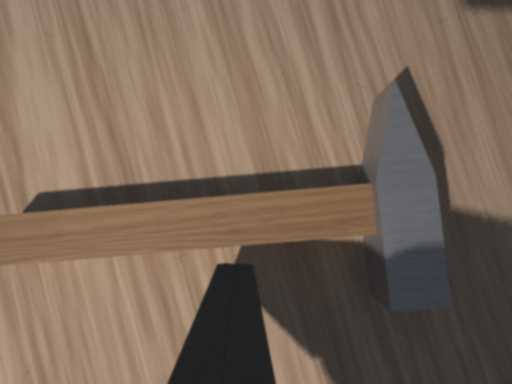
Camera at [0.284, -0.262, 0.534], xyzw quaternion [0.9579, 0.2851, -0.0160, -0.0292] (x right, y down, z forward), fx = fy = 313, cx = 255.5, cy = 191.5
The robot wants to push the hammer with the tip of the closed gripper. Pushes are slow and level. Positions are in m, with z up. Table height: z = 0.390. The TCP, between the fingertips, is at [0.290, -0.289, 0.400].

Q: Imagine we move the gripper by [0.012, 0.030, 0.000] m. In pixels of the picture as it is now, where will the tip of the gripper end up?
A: [298, 228]

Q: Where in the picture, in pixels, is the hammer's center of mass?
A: [373, 215]

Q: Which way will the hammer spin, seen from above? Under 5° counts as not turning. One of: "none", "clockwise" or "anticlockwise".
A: clockwise
